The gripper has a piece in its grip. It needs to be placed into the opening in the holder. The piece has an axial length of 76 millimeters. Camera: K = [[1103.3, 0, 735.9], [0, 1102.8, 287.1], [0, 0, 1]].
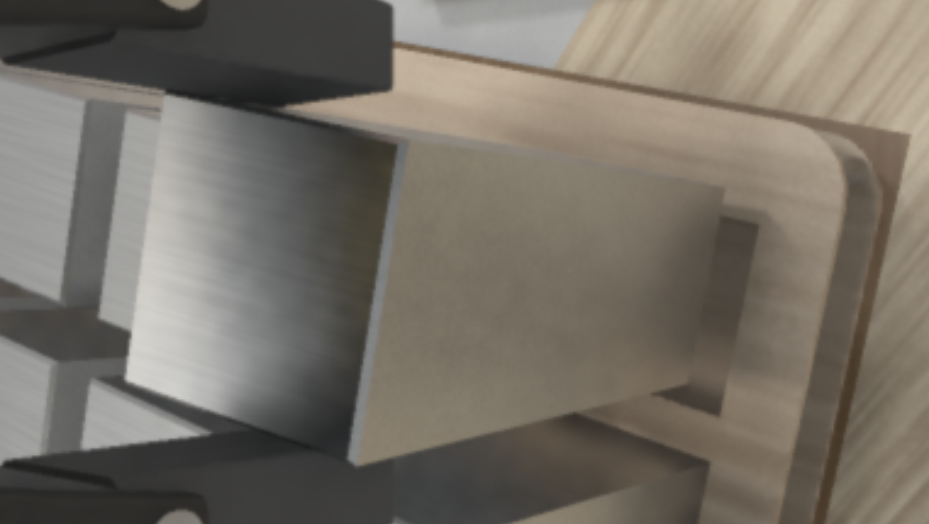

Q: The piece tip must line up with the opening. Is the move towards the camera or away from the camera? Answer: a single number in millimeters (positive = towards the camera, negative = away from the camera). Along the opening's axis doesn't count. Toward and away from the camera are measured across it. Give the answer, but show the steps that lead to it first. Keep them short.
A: Tip at (621, 265), opening at (654, 298)
Gap along the axis ≈ 9.8 mm
Pushed straight in, it lands at (653, 265)
Its miss has a component of 0.2 px away from the camera
Scale that way ≈ 4.95 px/mm
Offset = 0.2 / 4.95 = 0.0 mm
Answer: 0.0

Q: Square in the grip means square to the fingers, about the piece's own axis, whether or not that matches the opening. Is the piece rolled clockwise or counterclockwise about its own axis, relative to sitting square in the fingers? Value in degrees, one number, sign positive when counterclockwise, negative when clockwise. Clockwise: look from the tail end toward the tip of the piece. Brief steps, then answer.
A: Across its tip, its midline runs from (604, 355) to (638, 173)
Square in the fingers, that would run from (622, 358) to (620, 171)
So it's rolled about 13° clockwise
Answer: -13

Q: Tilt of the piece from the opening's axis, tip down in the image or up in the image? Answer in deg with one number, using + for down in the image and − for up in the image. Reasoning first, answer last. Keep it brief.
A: Tip at (621, 265)
50 mm back along its center line: (422, 267)
If it were straight, that would be at (390, 262)
The difference has a component of 6.0 px down in the image
At about 8.2 px/mm, that's 6.0 / 8.2 = 0.7 mm
Its tail end leans asin(0.7 / 50) = 1° that way, so its tip points up in the image
Answer: -1

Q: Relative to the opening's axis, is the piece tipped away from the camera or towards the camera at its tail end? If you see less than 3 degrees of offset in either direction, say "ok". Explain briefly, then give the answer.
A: If it were straight, the piece would be seen about 34° from end-on
It's seen about 29° from end-on
Its tail end leans 34 - 29 = 5° towards the camera, so its tip points away from the camera
Answer: towards
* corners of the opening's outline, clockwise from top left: (595, 185), (757, 224), (717, 419), (561, 366)
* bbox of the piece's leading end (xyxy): [527, 156, 722, 378]
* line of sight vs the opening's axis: 33 degrees
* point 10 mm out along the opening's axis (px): (621, 299)
